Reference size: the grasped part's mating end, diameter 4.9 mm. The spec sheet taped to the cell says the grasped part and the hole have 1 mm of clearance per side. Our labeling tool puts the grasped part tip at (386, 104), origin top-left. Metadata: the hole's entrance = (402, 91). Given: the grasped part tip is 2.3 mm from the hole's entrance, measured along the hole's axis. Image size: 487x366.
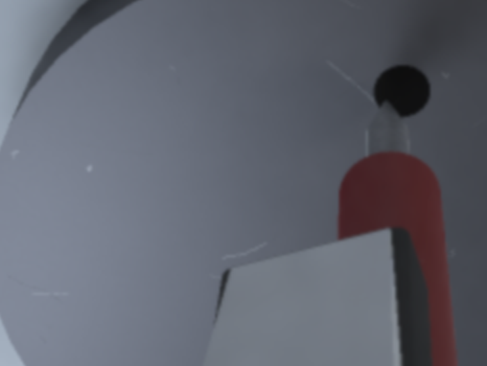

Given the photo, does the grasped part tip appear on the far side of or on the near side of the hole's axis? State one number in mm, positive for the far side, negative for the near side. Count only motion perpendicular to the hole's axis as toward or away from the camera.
0.4

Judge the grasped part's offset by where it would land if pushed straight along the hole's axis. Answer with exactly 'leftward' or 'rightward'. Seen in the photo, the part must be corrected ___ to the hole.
rightward

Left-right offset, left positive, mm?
2.0 mm

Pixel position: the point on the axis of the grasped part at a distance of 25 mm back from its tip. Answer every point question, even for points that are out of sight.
(390, 217)

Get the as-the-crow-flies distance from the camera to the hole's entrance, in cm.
15.3 cm

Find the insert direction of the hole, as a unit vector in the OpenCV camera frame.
[-0.01, -0.66, 0.75]

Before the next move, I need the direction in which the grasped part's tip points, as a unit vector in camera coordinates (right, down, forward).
[0.00, -0.66, 0.75]

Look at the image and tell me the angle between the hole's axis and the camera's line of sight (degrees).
27 degrees

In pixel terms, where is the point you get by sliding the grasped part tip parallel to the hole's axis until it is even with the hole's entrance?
(385, 95)
